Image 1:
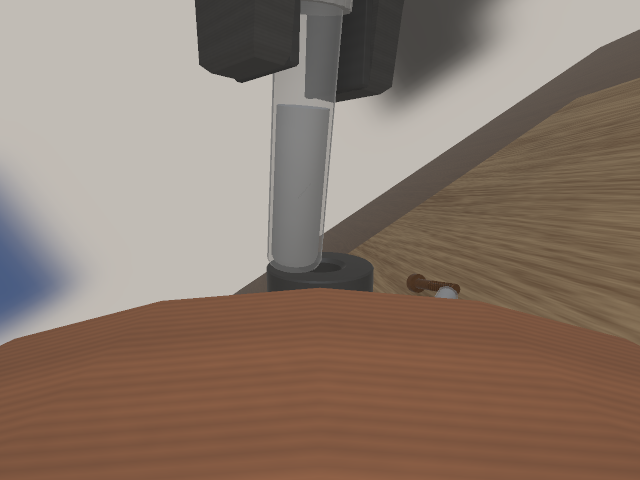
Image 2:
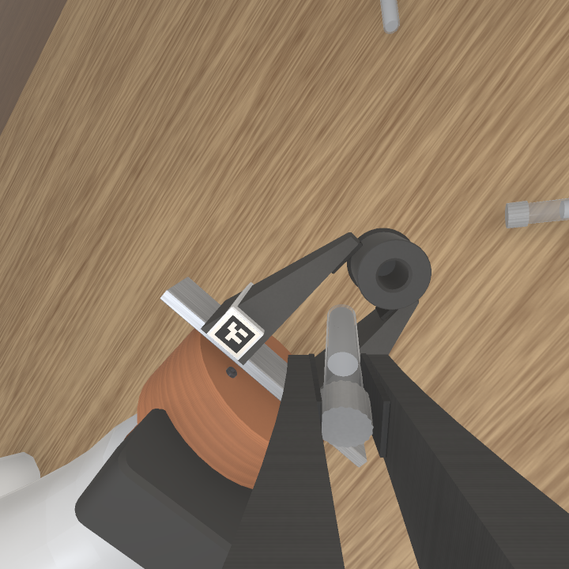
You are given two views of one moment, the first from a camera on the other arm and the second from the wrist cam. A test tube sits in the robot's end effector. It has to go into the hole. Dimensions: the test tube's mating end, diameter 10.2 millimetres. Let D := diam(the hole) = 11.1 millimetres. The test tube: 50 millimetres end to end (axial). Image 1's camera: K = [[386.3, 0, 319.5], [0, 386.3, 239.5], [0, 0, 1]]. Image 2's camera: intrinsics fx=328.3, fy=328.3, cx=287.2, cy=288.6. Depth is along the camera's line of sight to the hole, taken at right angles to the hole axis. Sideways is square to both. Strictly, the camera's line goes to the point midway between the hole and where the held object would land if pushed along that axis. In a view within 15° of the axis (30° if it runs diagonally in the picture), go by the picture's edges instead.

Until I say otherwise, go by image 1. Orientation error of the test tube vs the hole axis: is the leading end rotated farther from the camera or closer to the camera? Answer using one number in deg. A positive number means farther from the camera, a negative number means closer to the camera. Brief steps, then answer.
If it were straight, the test tube would be seen about 74° from end-on
It's seen about 65° from end-on
Its rear end leans 74 - 65 = 9° closer to the camera, so its leading end points farther from the camera
=> 9
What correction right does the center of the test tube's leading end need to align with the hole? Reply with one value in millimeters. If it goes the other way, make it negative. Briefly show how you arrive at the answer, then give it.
Leading end at [294, 262], hole at [320, 264]
Gap along the axis ≈ 7.1 mm
Pushed straight in, it lands at [294, 297]
Its miss has a component of 25.2 px left
Scale that way ≈ 4.51 px/mm
Offset = 25.2 / 4.51 = 5.6 mm
=> 5.6
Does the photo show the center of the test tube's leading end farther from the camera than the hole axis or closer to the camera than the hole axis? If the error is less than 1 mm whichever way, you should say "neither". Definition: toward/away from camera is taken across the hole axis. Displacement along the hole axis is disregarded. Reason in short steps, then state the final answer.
Image 1: leading end at [294, 262], hole at [320, 264]
Image 2: leading end at [341, 315], hole at [393, 275]
Let g be the gap along the axis, d the offset away from image 1's camera, and s the offset to the right in image 1
s ≈ -5.6 mm
In image 1 it looks 0.5 mm out along the axis: 0.96 g + 0.28 d + 0.01 s = 0.5
In image 2 it looks -22.8 mm across the axis (right is positive): 1.0 d + 0.07 s = -22.8
Solving: g = 7.1 mm, d = -22.4 mm
=> closer
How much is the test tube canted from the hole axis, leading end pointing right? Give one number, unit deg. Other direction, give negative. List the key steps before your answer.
Leading end at [294, 262]
30 mm back along its center line: [304, 93]
If it were straight, that would be at [291, 94]
The difference has a component of 13.2 px right
At about 6.01 px/mm, that's 13.2 / 6.01 = 2.2 mm
Its rear end leans asin(2.2 / 30) = 4° that way, so its leading end points left
=> -4
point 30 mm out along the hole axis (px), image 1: [320, 141]
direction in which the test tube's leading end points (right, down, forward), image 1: [-0.08, 0.93, 0.37]
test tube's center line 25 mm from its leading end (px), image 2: [342, 358]
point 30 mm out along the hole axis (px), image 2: [418, 301]
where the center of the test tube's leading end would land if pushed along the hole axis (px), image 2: [340, 308]
